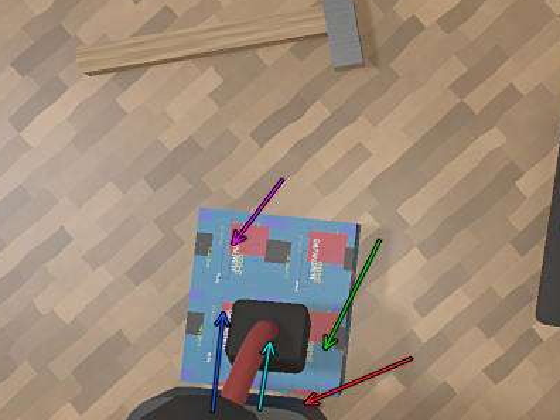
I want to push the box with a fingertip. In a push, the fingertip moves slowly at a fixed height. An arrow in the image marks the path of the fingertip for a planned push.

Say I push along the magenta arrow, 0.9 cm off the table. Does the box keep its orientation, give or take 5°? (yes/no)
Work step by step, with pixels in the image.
The push goes from (282, 179) to (233, 243).
In the image, it goes mostly down.
The center of mass is at (273, 300).
The push's line passes left of the center of mass.
Pushing down, left of the center of mass, turns it counterclockwise.
Answer: no
